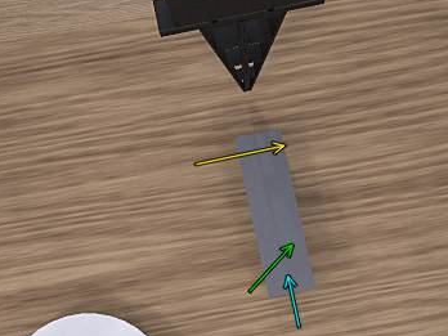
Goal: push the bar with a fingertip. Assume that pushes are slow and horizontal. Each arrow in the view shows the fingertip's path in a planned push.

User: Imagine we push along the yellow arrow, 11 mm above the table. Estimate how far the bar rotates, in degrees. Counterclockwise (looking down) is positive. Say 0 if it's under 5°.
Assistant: -29
